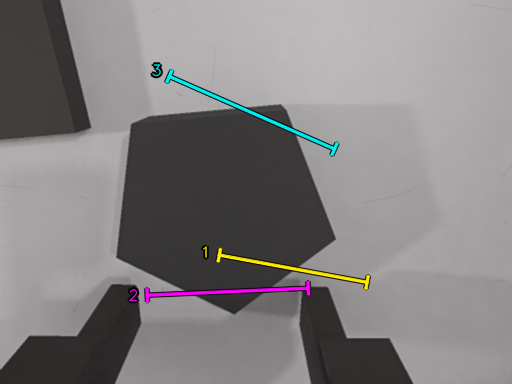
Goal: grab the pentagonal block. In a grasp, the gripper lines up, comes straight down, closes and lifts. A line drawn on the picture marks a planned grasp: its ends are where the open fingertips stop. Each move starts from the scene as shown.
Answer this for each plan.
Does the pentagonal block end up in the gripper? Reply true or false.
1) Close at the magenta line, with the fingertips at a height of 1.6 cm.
false
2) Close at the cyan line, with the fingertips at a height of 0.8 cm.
false
